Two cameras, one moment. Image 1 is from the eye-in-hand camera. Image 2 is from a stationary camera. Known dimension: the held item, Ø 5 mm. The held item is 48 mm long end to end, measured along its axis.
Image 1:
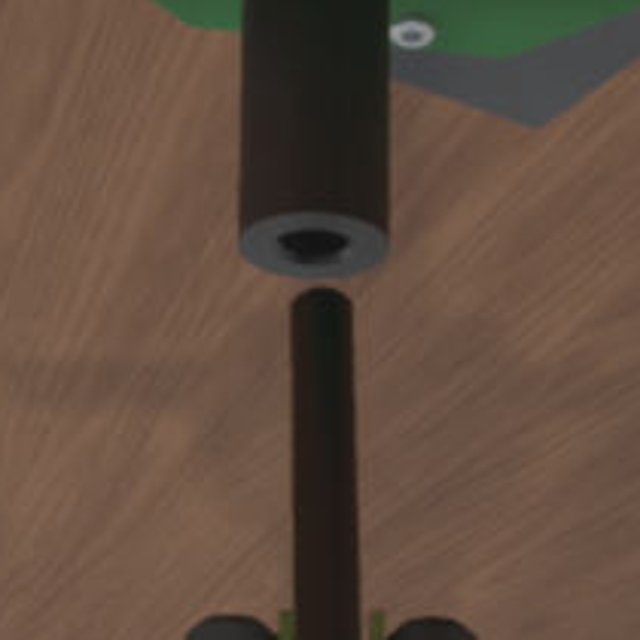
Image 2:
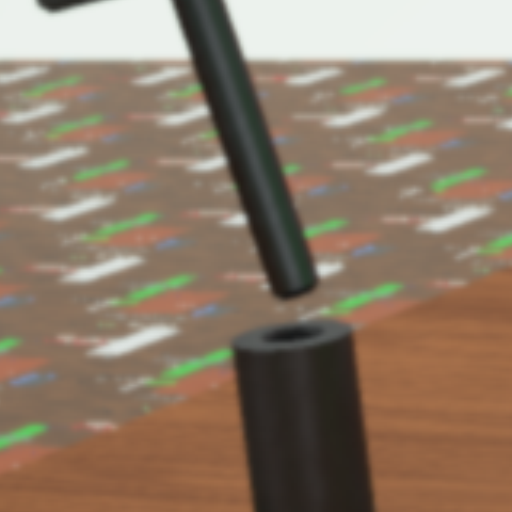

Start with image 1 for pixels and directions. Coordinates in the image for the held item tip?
(321, 298)

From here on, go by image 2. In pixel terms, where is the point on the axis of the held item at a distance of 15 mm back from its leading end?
(249, 149)

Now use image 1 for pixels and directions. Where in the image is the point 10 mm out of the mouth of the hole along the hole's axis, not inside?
(312, 368)

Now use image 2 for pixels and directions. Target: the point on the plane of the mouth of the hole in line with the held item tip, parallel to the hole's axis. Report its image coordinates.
(303, 332)

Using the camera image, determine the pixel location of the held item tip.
(299, 295)

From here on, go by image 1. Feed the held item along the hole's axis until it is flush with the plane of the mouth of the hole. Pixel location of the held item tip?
(321, 253)

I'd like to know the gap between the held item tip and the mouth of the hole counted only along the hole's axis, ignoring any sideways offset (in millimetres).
4

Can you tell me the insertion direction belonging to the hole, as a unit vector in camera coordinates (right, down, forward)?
[0.00, -0.99, 0.15]

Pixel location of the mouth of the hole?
(313, 247)

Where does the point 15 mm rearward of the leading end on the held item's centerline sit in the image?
(324, 463)

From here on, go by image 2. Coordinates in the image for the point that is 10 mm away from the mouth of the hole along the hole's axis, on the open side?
(278, 234)

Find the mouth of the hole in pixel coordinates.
(291, 334)

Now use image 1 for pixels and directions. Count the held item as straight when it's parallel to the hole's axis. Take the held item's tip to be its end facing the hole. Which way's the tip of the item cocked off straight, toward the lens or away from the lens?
Away

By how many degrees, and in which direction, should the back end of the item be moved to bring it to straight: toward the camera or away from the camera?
13°, away from the camera

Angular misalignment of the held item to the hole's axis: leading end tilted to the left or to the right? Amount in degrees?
1 degree left

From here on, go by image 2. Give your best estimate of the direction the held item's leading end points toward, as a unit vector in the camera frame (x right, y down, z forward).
[0.30, 0.94, 0.17]

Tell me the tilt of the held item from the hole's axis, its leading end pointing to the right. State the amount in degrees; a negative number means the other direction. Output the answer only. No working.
+11
